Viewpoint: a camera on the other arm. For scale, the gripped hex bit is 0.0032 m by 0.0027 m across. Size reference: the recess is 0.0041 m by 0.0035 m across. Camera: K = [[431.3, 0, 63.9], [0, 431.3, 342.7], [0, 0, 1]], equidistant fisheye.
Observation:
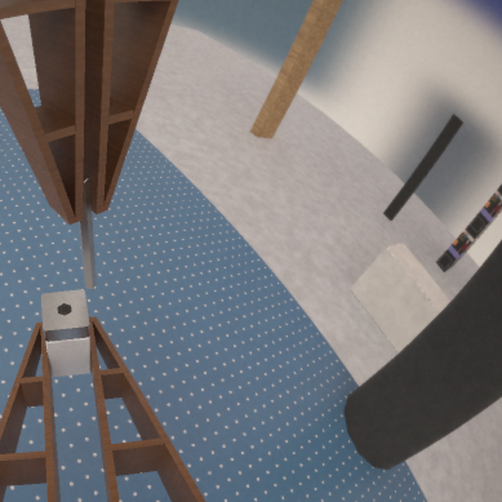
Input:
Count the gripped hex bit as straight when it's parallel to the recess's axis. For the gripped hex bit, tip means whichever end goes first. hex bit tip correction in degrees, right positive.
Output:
-2

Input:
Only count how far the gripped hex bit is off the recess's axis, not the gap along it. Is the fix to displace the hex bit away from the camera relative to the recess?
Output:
No

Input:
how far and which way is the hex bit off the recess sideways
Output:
7 mm right

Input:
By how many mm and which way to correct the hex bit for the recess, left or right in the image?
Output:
7 mm left

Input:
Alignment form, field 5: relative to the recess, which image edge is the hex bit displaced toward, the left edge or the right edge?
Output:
Right edge

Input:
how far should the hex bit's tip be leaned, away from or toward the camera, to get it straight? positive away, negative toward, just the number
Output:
-7°
